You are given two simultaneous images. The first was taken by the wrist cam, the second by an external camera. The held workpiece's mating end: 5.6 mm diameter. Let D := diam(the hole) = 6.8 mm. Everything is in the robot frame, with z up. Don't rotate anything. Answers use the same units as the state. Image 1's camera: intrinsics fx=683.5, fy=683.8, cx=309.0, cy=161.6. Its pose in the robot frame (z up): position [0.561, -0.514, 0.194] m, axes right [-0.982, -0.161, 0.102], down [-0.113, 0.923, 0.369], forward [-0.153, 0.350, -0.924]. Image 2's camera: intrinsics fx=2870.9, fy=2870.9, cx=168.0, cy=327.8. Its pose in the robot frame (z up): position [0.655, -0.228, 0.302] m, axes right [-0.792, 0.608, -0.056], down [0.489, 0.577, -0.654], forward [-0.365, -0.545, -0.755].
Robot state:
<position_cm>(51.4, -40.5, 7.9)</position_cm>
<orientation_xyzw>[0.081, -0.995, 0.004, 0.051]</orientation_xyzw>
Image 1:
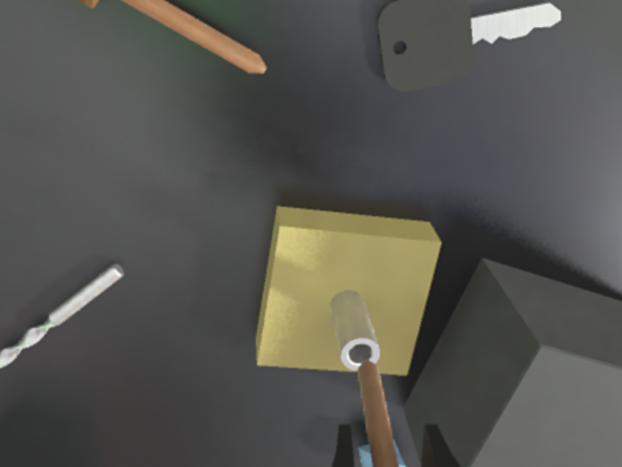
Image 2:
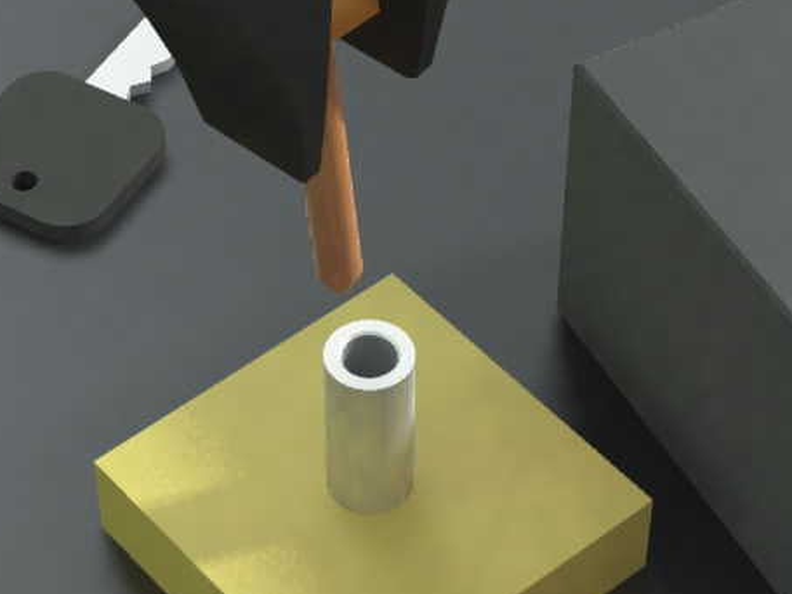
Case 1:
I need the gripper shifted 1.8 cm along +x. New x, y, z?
(53.2, -40.5, 7.9)
